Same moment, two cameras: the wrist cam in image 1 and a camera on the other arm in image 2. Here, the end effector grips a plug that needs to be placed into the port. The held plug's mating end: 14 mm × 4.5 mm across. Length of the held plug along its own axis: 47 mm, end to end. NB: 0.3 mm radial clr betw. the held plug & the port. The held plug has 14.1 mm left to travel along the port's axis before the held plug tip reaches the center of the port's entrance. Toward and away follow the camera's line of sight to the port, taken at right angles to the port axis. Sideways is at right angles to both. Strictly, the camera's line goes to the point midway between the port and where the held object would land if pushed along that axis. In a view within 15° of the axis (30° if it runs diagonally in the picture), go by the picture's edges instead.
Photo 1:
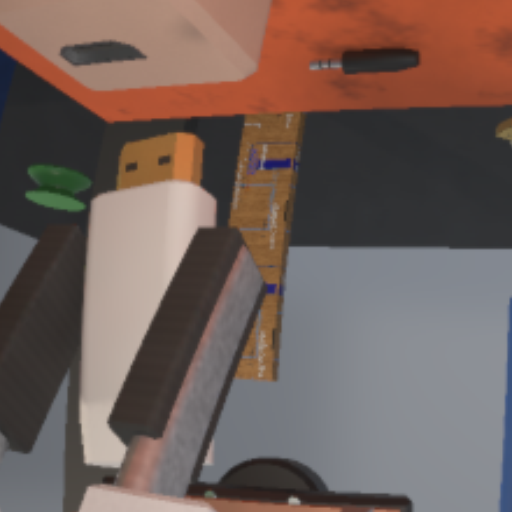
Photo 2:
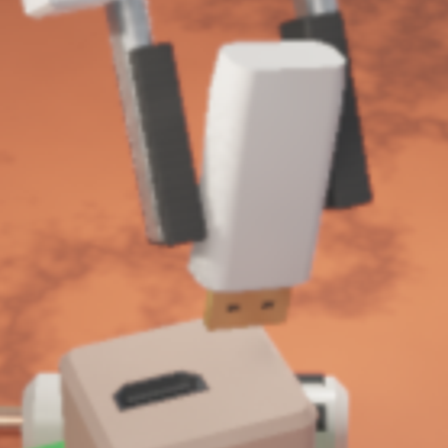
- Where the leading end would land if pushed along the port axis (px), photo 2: (241, 386)
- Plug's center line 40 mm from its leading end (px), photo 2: (276, 96)
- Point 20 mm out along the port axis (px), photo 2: (156, 295)
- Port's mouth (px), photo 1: (98, 52)
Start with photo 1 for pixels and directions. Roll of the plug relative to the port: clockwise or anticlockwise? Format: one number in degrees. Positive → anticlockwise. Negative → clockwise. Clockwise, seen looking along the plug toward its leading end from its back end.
0
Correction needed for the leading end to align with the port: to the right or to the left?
Left
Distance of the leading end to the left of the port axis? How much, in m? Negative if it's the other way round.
-0.013
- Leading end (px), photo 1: (158, 143)
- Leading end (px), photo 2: (242, 321)
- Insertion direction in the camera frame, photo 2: [0.01, 0.79, 0.62]
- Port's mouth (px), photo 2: (158, 389)
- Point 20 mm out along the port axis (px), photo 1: (70, 173)
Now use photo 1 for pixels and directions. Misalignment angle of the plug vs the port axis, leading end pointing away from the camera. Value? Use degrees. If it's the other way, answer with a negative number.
9
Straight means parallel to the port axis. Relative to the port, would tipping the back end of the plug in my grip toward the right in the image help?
No
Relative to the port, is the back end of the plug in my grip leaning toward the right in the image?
Yes
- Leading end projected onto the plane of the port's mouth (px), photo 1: (176, 58)
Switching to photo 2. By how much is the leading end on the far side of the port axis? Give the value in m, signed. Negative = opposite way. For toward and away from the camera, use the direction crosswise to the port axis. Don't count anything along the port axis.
0.001
